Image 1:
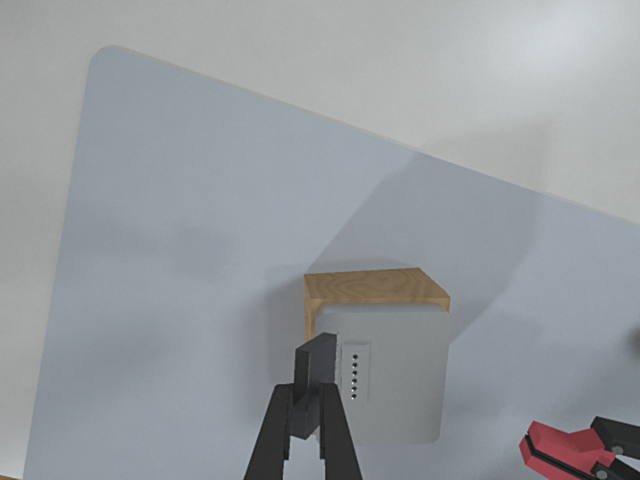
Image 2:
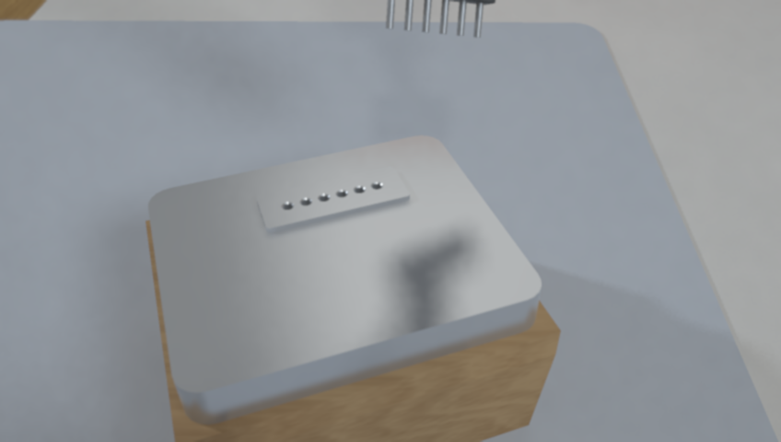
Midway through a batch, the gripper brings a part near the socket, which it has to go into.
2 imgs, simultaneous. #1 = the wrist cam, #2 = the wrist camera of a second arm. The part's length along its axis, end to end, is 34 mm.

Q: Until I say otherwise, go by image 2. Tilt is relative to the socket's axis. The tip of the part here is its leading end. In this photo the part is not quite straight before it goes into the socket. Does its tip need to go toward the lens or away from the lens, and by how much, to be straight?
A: Away from the lens, 29.1°

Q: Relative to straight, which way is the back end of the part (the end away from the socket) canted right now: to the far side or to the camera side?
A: Far side

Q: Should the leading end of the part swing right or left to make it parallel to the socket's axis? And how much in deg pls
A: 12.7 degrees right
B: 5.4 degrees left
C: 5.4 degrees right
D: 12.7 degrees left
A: C

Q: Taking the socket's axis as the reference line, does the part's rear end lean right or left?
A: right

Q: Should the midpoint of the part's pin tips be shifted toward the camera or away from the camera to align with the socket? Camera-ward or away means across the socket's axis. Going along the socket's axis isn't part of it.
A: toward

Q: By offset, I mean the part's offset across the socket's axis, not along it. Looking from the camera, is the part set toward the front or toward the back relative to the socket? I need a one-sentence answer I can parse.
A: It is set toward the back.
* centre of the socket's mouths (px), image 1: (354, 377)
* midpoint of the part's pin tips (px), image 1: (336, 363)
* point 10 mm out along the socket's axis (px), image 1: (356, 389)
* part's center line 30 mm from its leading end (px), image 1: (305, 390)
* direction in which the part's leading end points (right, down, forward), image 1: [0.40, 0.00, 0.92]
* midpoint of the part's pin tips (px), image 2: (434, 33)
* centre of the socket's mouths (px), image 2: (333, 195)
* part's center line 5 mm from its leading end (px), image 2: (435, 13)
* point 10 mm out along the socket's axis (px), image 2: (330, 166)
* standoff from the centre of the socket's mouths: 36 mm
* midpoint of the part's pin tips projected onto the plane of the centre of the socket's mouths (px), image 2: (431, 146)
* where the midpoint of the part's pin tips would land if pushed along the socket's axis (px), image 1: (333, 322)
